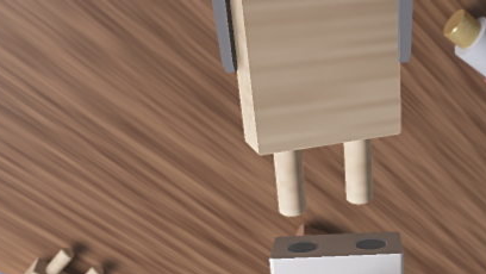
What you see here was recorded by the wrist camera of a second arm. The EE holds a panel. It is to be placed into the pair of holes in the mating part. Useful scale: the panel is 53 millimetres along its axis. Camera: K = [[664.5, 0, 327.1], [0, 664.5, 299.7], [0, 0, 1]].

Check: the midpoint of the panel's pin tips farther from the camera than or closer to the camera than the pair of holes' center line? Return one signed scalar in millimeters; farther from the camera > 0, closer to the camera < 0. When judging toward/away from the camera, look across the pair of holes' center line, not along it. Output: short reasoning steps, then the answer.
Leading end at (327, 206), pair of holes at (336, 244)
Gap along the axis ≈ 10.3 mm
Pushed straight in, it lands at (329, 247)
Its miss has a component of 2.1 px closer to the camera
Scale that way ≈ 1.51 px/mm
Offset = 2.1 / 1.51 = 1.4 mm
So: -1.4

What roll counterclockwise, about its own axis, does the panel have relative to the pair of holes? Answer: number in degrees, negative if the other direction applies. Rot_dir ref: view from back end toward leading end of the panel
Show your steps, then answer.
Across its leading end, its midline runs from (280, 214) to (371, 198)
Matched to the pair of holes, that would run from (279, 208) to (375, 203)
So it's rolled about 21° counterclockwise
So: 21

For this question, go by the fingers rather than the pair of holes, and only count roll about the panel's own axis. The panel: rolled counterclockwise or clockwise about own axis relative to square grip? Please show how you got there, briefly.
Across its leading end, its midline runs from (280, 214) to (371, 198)
Square in the fingers, that would run from (279, 208) to (375, 203)
So it's rolled about 21° counterclockwise
So: Counterclockwise

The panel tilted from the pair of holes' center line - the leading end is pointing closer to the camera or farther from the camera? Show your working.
If it were straight, the panel would be seen about 72° from end-on
It's seen about 70° from end-on
Its back end leans 72 - 70 = 2° closer to the camera, so its leading end points farther from the camera
So: Farther
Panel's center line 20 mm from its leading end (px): (321, 120)
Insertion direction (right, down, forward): [0.06, 0.90, 0.44]
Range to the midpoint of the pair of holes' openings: 16.2 cm
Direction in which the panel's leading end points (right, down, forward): [0.06, 0.88, 0.47]
